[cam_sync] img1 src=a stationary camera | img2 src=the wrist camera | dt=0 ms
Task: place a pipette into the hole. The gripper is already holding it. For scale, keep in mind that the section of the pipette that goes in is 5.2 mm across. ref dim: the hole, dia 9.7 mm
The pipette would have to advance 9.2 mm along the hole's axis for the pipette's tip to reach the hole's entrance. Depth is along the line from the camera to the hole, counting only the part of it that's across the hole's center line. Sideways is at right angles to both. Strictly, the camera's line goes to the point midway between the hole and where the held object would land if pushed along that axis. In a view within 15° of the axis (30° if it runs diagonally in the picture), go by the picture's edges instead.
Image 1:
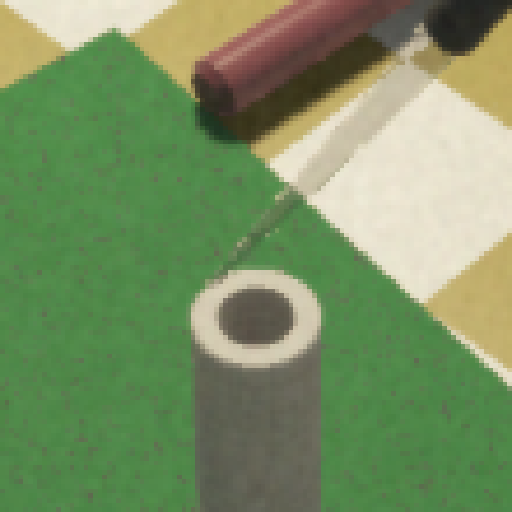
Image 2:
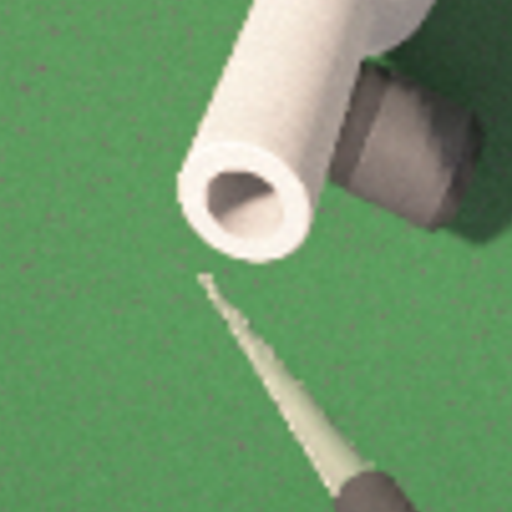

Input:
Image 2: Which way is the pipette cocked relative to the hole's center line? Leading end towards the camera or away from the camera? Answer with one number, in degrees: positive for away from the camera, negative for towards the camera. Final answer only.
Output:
21

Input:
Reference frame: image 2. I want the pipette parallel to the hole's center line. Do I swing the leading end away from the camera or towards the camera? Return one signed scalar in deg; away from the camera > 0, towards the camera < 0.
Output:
-21

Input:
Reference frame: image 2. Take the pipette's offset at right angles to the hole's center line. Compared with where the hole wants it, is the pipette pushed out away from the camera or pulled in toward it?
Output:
Pushed out

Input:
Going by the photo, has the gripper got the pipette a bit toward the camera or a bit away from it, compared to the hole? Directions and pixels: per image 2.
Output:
A bit away from the camera, 5.8 mm.

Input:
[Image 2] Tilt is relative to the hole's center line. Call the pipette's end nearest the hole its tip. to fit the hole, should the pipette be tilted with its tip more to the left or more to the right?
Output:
right

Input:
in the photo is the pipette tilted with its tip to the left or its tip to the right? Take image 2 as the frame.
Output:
left
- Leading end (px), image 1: (211, 284)
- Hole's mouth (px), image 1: (256, 316)
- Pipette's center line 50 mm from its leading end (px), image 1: (433, 47)
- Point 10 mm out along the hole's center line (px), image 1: (255, 261)
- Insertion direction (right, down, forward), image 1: [0.01, 0.78, 0.62]
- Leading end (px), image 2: (203, 277)
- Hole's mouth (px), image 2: (244, 205)
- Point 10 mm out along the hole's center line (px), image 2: (228, 249)
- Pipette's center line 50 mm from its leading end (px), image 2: (355, 483)
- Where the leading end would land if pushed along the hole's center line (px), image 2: (219, 236)
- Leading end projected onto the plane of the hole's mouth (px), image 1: (213, 335)
